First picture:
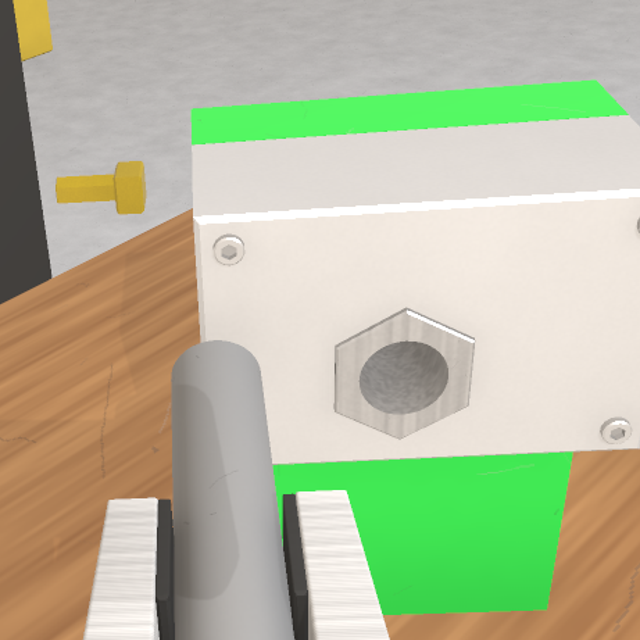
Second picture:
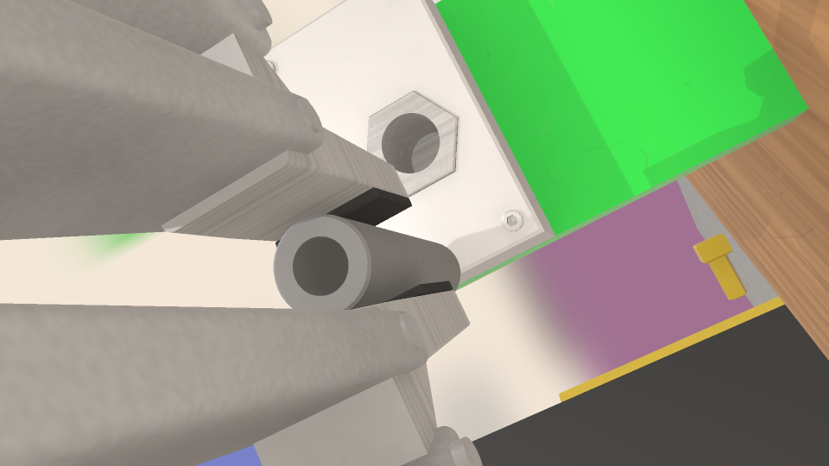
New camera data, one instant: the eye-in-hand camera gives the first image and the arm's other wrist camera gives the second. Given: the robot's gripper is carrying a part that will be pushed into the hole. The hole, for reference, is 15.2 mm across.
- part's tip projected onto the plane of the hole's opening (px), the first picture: [214, 349]
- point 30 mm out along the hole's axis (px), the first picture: [436, 488]
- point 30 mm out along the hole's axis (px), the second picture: [369, 119]
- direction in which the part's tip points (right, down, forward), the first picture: [0.03, -0.59, 0.81]
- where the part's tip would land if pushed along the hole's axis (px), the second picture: [438, 273]
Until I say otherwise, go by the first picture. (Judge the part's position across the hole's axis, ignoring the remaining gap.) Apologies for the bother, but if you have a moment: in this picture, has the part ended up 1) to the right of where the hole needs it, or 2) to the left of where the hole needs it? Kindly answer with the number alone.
2
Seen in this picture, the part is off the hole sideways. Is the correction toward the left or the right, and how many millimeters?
Toward the right, 30.6 mm
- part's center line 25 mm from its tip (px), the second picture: [400, 271]
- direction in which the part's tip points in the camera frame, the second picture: [0.26, 0.06, 0.96]
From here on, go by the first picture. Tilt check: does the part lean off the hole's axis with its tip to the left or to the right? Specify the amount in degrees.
0°
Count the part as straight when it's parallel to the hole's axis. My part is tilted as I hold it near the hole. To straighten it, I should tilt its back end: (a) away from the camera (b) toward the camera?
b
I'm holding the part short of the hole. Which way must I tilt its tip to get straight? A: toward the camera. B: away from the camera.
B
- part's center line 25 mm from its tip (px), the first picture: [223, 477]
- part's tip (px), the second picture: [429, 273]
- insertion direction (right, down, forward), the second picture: [0.29, 0.03, 0.96]
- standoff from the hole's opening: 8.9 mm
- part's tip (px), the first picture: [216, 377]
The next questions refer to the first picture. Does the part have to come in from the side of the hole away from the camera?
No
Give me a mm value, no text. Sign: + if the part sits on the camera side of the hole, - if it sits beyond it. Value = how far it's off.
12.6
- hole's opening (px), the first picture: [403, 378]
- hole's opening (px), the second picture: [410, 143]
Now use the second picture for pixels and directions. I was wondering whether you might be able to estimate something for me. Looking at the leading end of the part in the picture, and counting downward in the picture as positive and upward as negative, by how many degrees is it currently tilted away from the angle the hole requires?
+2°
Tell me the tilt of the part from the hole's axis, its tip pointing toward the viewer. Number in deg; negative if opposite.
-1
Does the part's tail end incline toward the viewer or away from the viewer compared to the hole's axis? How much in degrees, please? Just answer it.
1° toward
